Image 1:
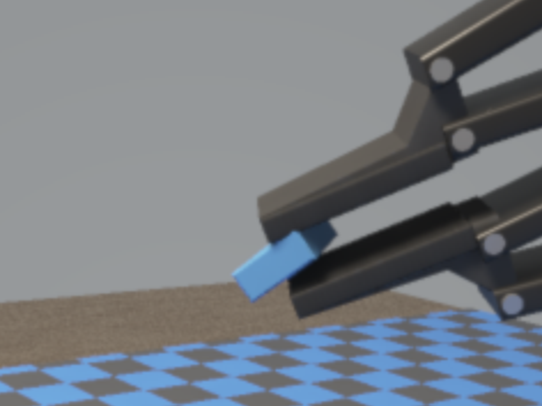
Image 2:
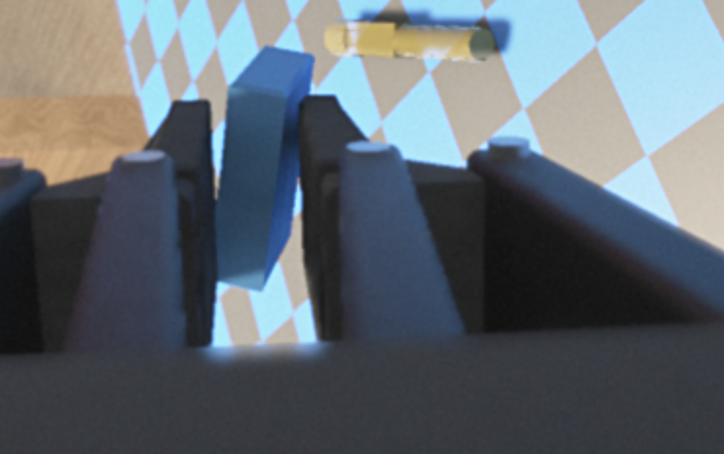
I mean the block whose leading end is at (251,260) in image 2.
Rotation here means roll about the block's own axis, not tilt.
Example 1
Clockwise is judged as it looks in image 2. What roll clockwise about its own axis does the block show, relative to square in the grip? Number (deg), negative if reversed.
16

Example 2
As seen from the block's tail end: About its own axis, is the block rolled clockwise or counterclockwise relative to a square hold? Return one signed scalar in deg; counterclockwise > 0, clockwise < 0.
-16

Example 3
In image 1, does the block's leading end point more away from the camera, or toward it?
toward

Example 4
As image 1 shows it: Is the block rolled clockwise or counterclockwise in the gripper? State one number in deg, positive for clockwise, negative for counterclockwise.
-16

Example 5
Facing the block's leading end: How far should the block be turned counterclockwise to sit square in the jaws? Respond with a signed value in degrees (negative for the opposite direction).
-16
